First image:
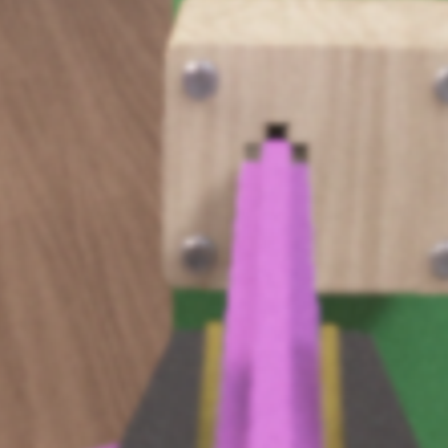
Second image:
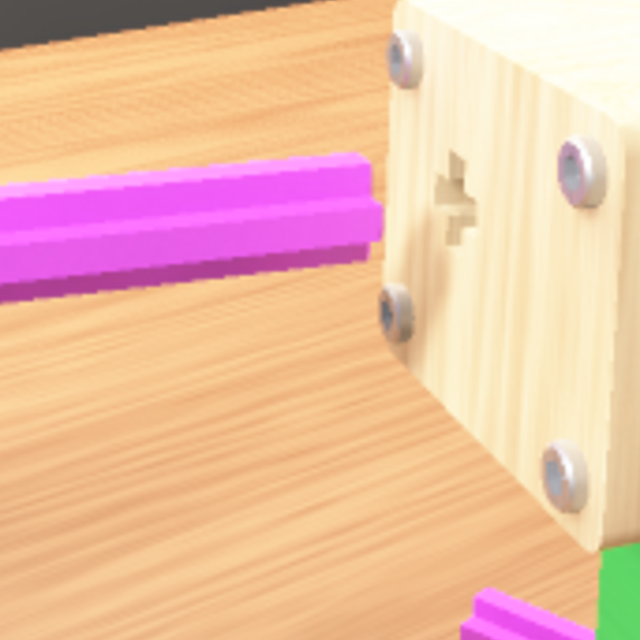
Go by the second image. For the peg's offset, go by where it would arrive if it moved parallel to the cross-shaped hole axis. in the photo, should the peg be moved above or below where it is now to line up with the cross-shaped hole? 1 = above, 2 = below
2
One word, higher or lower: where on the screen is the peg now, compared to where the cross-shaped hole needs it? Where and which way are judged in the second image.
higher
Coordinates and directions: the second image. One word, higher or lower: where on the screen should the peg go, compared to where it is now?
lower
